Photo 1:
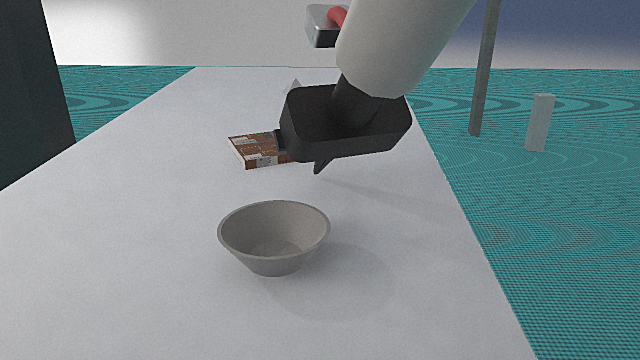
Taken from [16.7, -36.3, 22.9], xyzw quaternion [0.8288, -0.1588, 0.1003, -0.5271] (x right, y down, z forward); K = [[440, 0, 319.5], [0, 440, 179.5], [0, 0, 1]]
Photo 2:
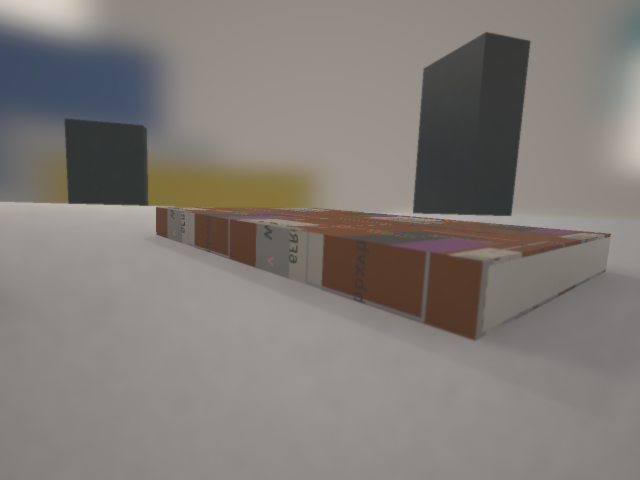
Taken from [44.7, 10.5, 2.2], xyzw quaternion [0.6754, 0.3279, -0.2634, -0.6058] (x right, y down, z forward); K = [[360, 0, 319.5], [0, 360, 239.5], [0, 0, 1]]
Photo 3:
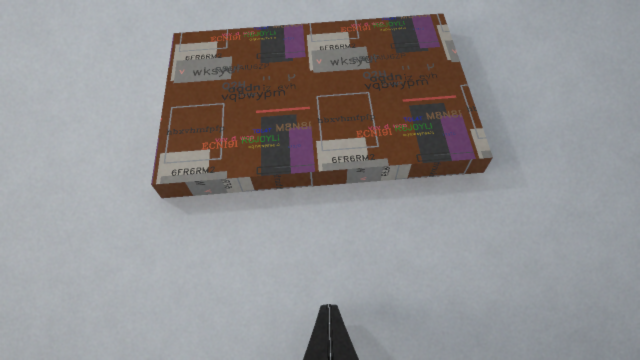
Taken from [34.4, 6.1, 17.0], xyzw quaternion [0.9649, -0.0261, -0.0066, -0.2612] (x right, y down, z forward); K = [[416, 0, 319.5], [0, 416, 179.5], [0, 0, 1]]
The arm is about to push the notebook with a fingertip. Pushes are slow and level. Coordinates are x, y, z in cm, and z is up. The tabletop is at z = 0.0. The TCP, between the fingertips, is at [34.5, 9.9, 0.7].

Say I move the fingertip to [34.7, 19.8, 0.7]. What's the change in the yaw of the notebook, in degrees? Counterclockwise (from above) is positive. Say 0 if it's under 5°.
0

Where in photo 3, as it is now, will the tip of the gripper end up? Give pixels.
[321, 110]

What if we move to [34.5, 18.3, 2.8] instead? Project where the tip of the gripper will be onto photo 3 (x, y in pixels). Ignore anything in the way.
[317, 105]
